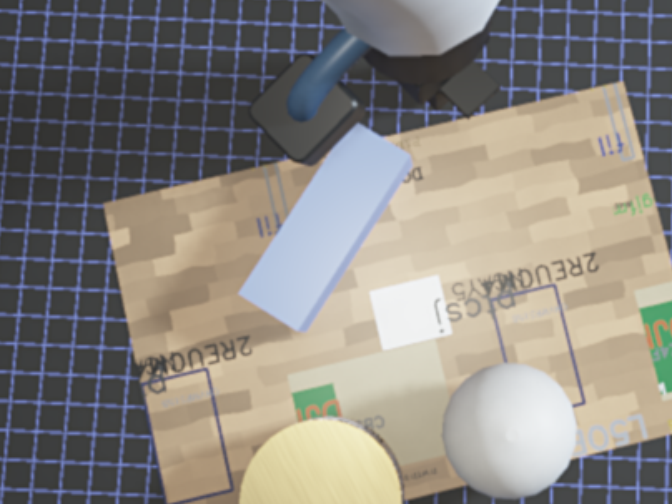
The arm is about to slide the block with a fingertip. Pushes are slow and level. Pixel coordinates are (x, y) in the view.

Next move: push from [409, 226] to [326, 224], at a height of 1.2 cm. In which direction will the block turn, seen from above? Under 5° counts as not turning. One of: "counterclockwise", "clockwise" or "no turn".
counterclockwise
